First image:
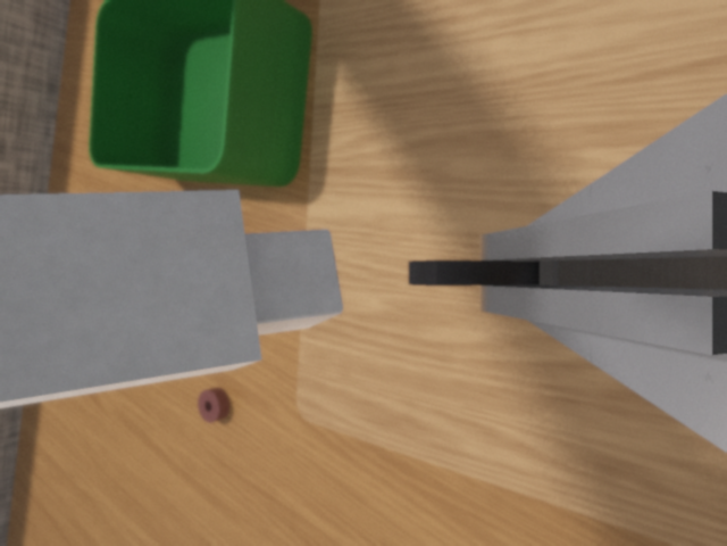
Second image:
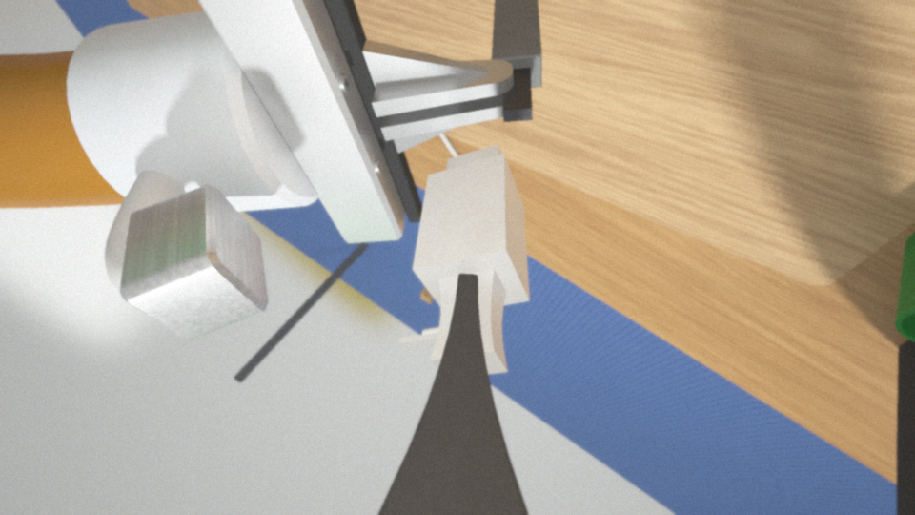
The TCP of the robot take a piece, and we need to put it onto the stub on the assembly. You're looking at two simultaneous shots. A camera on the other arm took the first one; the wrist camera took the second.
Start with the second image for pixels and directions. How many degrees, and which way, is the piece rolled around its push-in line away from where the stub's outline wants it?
13° counterclockwise.
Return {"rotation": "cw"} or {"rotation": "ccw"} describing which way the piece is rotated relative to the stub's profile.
{"rotation": "ccw"}
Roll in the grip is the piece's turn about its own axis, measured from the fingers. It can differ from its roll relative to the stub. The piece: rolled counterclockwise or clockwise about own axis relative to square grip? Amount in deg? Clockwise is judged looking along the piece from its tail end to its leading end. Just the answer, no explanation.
23° counterclockwise
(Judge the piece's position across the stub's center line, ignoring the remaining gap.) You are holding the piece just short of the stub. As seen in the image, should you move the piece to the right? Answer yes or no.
Yes
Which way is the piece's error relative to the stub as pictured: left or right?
Left
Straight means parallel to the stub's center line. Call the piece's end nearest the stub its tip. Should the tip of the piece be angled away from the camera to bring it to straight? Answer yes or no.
no
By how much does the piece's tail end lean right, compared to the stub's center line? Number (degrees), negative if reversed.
1
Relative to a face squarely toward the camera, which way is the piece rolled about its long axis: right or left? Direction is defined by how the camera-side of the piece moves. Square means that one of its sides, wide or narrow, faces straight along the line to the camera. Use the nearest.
left
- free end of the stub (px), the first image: (421, 272)
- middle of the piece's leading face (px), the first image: (318, 282)
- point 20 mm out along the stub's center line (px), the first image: (315, 272)
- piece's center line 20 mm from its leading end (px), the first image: (159, 298)
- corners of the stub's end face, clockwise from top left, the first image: (408, 260), (437, 259), (437, 286), (408, 285)
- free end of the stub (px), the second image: (517, 115)
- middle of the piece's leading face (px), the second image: (478, 165)
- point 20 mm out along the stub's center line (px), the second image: (518, 157)
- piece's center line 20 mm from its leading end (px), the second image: (476, 213)
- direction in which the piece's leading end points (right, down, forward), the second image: [0.04, -0.76, 0.65]
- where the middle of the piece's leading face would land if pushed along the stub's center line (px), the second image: (482, 114)
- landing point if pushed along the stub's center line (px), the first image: (461, 281)
